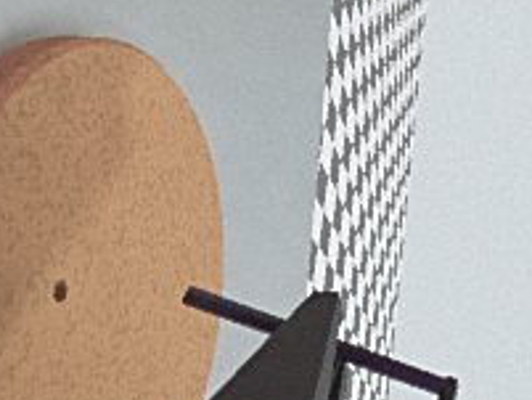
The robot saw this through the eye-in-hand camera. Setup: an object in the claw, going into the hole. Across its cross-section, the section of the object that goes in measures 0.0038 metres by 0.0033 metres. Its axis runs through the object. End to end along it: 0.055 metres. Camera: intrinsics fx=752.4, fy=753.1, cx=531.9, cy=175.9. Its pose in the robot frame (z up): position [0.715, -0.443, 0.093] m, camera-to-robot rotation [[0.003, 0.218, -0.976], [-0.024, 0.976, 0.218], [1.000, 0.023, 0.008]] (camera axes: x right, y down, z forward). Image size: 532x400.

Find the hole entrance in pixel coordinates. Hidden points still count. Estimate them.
(60, 291)
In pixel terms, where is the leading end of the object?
(186, 294)
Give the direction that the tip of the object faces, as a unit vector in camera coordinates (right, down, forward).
[-0.92, -0.37, -0.13]
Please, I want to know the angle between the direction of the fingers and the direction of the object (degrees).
89°
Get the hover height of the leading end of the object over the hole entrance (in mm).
21.9 mm
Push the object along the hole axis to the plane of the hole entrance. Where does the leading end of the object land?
(68, 292)
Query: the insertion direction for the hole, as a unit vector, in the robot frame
[0.00, 0.00, -1.00]
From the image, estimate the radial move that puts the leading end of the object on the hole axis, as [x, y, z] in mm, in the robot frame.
[2.2, -1.1, 0.0]
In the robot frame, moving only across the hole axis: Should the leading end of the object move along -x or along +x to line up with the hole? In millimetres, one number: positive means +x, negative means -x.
2.2
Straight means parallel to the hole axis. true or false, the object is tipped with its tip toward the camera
true
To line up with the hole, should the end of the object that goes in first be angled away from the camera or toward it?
away
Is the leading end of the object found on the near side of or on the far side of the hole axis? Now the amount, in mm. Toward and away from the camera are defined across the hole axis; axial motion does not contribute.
far side, 2.5 mm
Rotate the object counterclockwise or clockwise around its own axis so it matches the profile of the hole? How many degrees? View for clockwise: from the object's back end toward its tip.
Can't tell exactly from this view: somewhere between 35° clockwise and 15° counterclockwise. A closer look or another angle would help.
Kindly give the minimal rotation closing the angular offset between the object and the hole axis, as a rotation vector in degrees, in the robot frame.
[22, 3, 0]
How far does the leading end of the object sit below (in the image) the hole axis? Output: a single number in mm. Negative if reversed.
0.1
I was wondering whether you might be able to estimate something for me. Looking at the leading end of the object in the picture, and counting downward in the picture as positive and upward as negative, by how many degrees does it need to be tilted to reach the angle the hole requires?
+19°
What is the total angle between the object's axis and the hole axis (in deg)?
22°
